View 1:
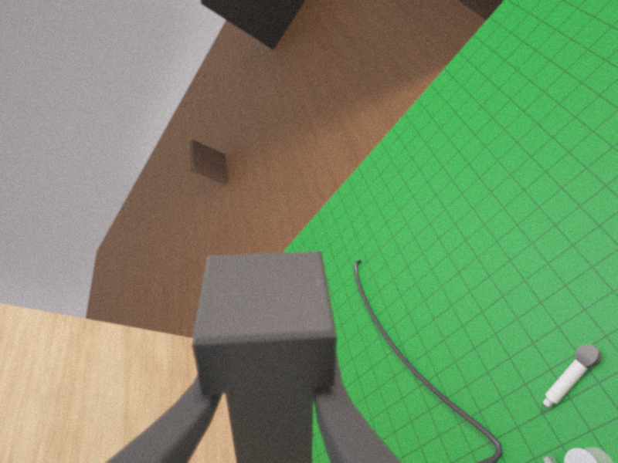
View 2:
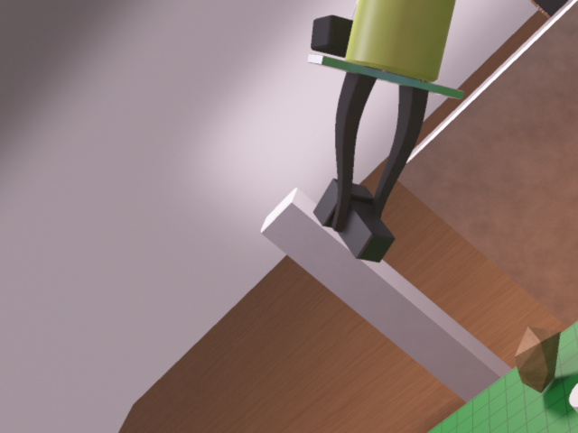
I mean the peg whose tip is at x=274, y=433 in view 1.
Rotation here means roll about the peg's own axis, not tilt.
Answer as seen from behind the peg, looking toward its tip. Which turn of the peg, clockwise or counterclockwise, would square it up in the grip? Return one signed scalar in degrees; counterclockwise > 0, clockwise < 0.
-4
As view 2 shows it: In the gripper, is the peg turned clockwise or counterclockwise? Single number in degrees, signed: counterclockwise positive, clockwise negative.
-4
